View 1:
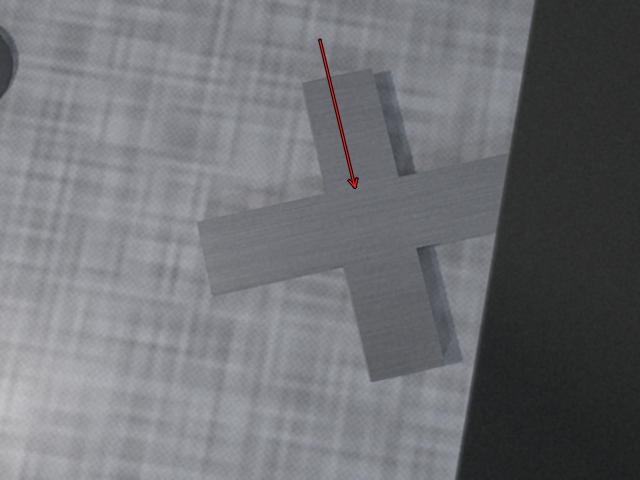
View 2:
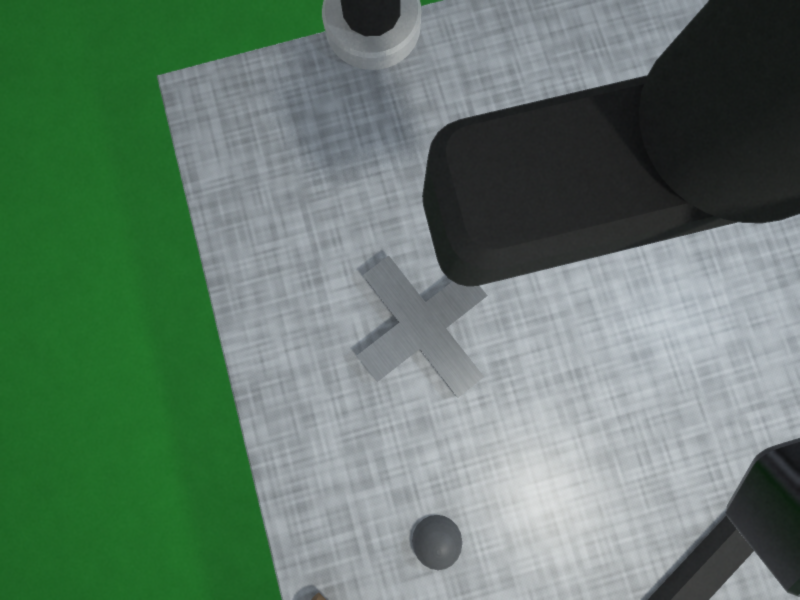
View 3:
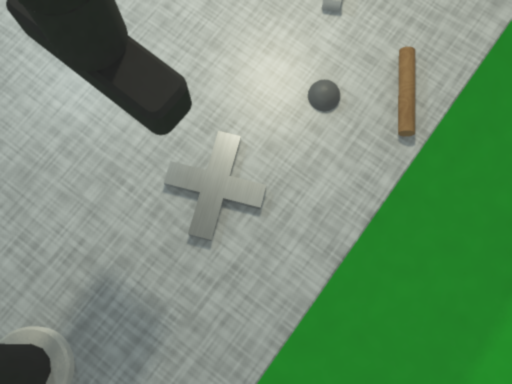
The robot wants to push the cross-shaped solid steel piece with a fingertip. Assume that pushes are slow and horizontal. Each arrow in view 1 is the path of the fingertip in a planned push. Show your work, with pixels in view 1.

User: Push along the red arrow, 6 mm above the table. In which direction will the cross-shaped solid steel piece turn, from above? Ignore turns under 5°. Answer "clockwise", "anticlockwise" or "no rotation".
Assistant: Center of mass: (370, 222)
Path: (319, 40) to (354, 187)
Looking along the push, its line passes 3 mm right of the center of mass.
That leaves almost no lever to turn it.
Answer: no rotation
